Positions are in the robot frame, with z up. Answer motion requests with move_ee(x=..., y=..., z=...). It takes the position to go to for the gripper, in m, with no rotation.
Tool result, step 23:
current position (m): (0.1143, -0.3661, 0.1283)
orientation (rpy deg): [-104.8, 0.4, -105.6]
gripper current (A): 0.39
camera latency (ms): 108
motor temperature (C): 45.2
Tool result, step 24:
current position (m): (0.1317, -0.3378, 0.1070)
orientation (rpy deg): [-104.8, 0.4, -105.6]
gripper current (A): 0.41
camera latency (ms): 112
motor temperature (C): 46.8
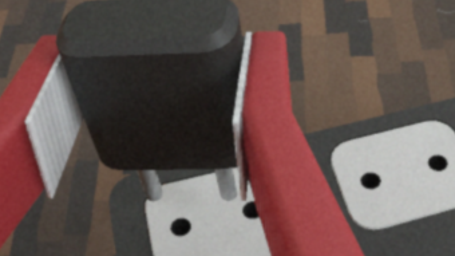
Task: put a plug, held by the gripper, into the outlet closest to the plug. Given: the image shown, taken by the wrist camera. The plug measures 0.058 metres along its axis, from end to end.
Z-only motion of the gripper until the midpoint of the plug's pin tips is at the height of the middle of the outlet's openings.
move_ee(x=0.1317, y=-0.3378, z=0.0990)
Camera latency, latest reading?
112 ms
